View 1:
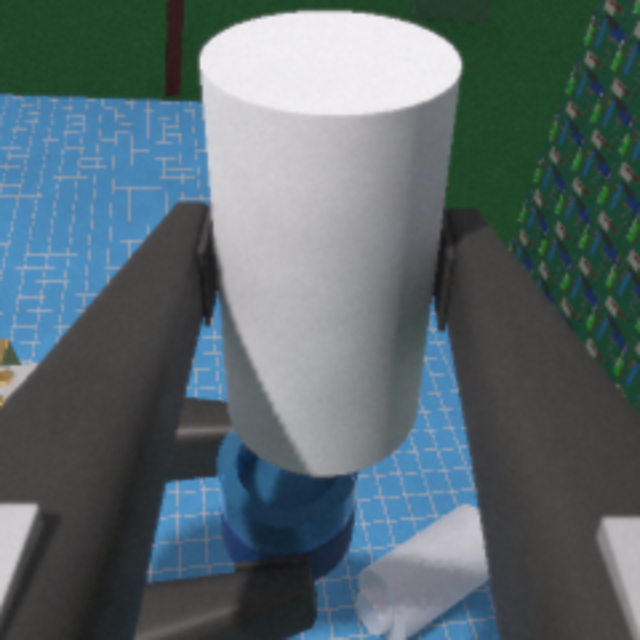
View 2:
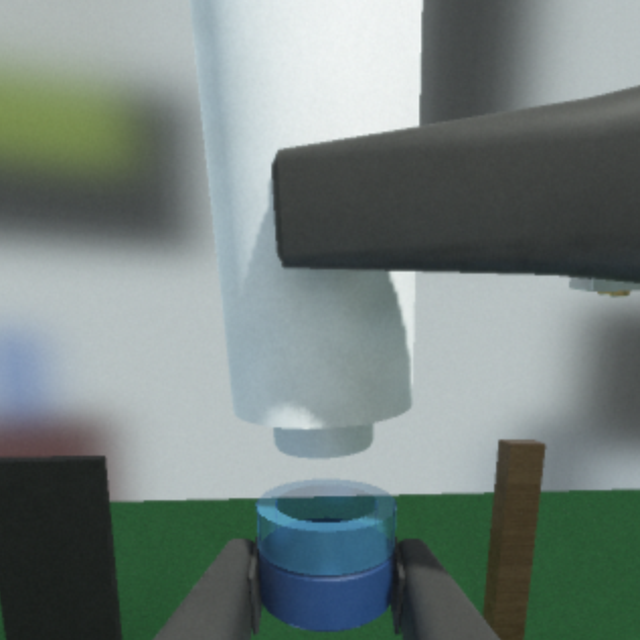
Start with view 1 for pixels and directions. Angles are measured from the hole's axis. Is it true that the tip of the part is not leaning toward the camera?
No
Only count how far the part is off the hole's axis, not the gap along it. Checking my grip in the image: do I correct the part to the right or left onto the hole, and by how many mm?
Left, 7 mm
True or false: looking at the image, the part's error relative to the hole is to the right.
True
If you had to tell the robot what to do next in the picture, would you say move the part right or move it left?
I'd say move it left.
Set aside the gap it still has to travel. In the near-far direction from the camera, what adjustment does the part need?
Move it nearer the camera.
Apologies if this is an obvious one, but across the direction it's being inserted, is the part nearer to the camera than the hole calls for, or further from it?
further
